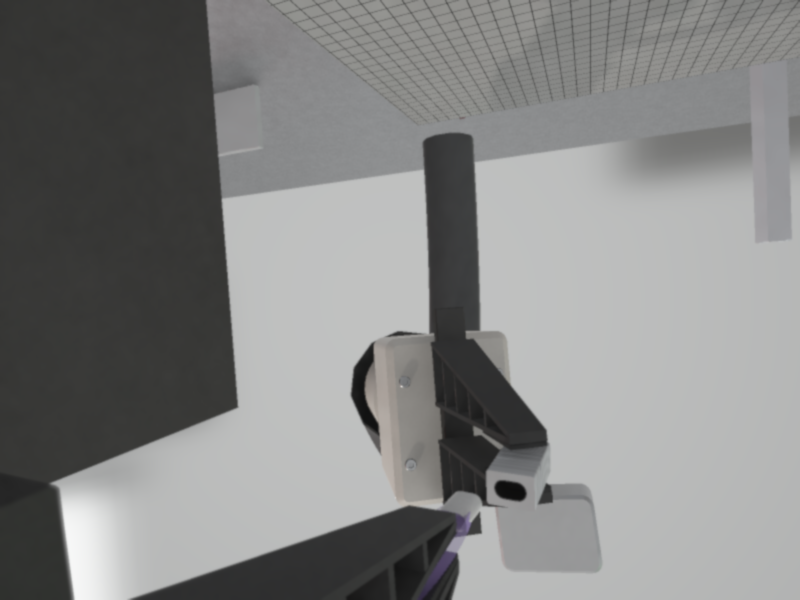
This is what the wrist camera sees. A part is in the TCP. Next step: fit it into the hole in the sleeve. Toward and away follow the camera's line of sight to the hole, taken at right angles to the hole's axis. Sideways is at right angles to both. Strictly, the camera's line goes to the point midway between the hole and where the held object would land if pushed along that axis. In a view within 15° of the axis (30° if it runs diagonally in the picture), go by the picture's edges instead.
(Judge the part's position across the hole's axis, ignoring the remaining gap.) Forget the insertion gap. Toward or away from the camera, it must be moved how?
Toward the camera

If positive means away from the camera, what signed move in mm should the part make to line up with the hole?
-5 mm

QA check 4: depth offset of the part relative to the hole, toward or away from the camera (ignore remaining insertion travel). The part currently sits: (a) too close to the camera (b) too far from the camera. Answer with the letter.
b

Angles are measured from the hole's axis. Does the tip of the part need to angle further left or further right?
Further left

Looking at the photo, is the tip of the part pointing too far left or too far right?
It's pointing too far right.

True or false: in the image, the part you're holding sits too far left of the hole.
True

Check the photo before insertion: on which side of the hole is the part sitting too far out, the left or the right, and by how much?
The left, 7 mm
